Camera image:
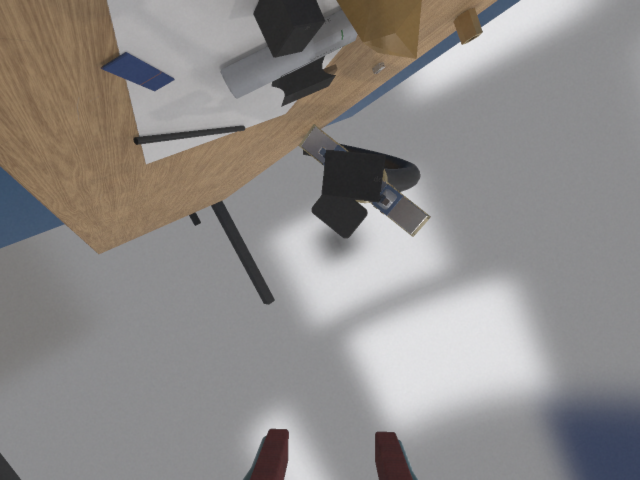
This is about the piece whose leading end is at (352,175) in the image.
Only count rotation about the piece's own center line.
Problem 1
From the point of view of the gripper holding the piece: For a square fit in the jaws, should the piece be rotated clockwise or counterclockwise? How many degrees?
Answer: Counterclockwise, 32°
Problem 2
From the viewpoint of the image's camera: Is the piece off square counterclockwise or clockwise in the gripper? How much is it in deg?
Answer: Counterclockwise, 32°
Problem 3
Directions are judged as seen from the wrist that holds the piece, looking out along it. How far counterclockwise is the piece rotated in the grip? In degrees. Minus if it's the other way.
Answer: -32
